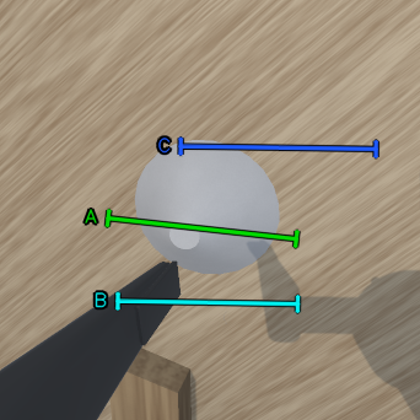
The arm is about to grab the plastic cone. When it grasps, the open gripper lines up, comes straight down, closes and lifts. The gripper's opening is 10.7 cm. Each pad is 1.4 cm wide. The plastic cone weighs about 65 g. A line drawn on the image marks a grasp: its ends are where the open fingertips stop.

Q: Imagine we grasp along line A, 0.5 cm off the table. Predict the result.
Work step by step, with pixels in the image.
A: Open fingertips: (108, 218) and (296, 239)
Way in: clear.
The fingers overlap it by 2.8 cm from their tips.
They meet a corner or a slope.
That's too steep for friction to hold.
Answer: It slips out of the fingers as they lift.
